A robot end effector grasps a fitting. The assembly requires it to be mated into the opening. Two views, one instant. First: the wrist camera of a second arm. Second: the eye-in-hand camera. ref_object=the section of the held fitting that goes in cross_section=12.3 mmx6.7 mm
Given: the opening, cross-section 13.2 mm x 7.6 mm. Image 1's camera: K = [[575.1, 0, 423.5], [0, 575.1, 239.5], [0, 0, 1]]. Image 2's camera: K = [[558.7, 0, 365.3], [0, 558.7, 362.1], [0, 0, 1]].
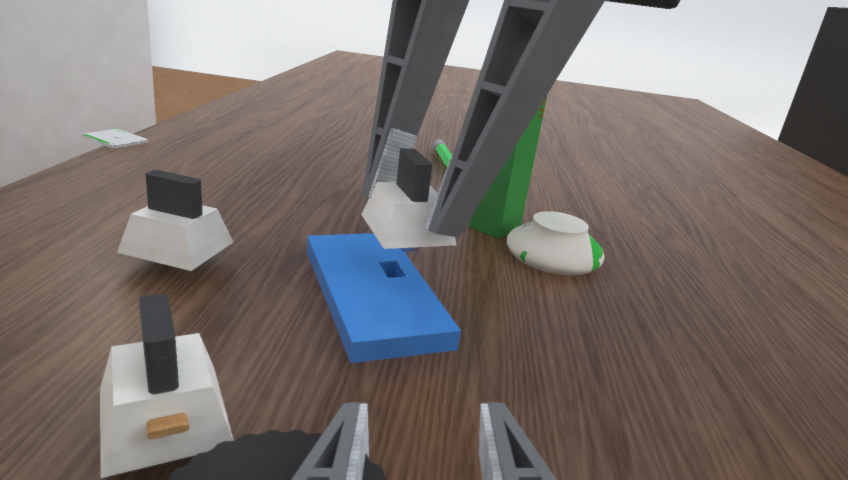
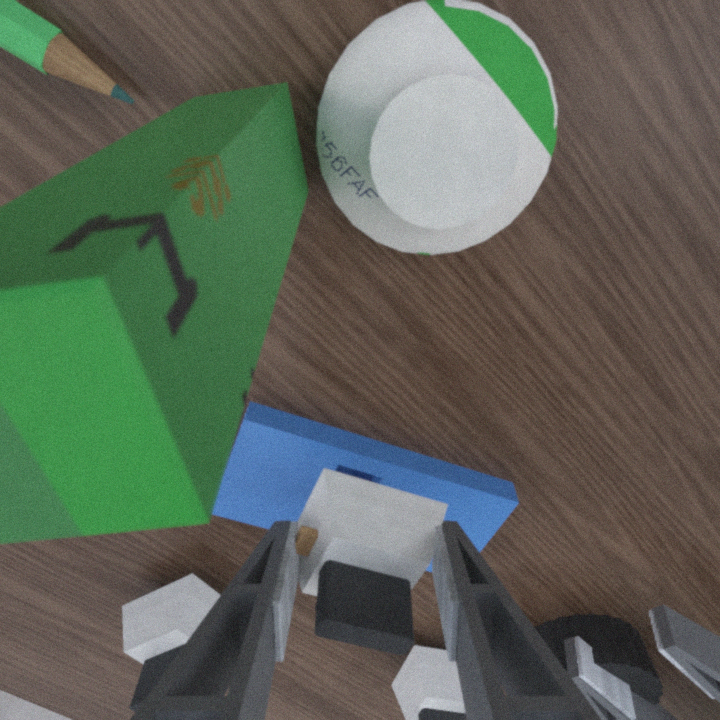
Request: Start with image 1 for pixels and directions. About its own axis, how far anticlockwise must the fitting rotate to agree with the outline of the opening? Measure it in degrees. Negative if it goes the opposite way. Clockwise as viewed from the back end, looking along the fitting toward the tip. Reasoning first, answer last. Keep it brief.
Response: Across its tip, its midline runs from [397, 245] to [412, 244]
Matched to the opening, that would run from [397, 245] to [412, 244]
So it's rolled about 0°
Final answer: 0

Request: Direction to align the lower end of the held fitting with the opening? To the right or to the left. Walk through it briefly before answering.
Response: Tip at [405, 245], opening at [392, 268]
Gap along the axis ≈ 10.9 mm
Pushed straight in, it lands at [402, 269]
Its miss has a component of 10.0 px to the right
Scale that way ≈ 2.48 px/mm
Offset = 10.0 / 2.48 = 4.0 mm
Final answer: Left

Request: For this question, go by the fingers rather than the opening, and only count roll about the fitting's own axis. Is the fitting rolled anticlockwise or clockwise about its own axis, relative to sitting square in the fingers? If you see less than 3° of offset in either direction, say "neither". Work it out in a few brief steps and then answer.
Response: Across its tip, its midline runs from [397, 245] to [412, 244]
Square in the fingers, that would run from [399, 247] to [411, 243]
So it's rolled about 22° clockwise
Final answer: Clockwise

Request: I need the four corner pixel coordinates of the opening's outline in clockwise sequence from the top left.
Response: [378, 261], [396, 260], [406, 276], [388, 277]

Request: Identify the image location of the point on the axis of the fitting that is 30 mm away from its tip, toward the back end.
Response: [413, 173]

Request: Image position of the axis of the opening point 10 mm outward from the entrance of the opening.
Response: [395, 246]

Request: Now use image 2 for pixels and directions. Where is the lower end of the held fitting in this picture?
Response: [365, 503]

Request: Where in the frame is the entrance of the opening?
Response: [355, 481]

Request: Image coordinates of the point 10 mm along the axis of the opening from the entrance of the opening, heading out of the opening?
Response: [354, 508]

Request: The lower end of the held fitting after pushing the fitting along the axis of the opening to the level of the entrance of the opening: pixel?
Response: [365, 473]
